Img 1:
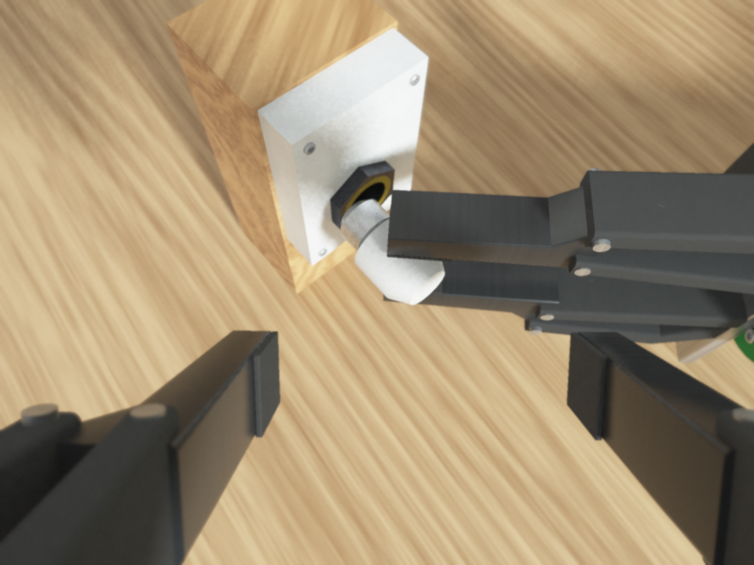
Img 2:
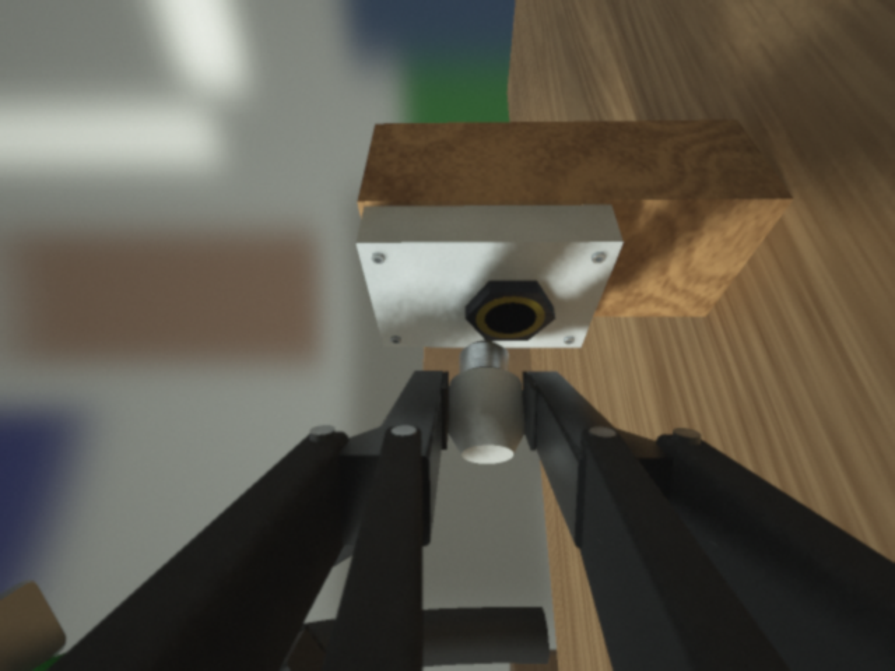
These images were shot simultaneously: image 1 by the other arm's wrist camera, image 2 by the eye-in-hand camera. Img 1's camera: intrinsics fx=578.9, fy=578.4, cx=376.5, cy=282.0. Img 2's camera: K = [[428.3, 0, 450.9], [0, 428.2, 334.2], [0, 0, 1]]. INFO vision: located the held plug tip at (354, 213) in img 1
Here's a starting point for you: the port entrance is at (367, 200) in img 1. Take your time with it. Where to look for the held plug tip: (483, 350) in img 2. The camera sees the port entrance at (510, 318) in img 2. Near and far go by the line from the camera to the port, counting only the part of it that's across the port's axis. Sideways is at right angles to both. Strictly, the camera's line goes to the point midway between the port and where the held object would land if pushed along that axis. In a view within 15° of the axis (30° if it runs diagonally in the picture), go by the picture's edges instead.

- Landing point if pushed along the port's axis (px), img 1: (344, 203)
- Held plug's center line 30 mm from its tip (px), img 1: (413, 273)
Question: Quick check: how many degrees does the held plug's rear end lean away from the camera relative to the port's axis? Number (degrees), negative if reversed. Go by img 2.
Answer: 0
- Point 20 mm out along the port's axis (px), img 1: (404, 237)
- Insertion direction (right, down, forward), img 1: [-0.66, -0.69, 0.31]
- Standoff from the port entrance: 5.4 mm
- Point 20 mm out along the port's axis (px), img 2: (514, 371)
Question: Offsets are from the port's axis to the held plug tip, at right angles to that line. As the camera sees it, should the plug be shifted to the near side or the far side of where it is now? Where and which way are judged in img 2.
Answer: the near side
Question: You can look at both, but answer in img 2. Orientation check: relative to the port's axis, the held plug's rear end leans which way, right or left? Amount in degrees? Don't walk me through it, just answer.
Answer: 0°
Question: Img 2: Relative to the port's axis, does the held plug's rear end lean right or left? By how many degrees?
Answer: 0°
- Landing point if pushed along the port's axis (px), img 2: (483, 337)
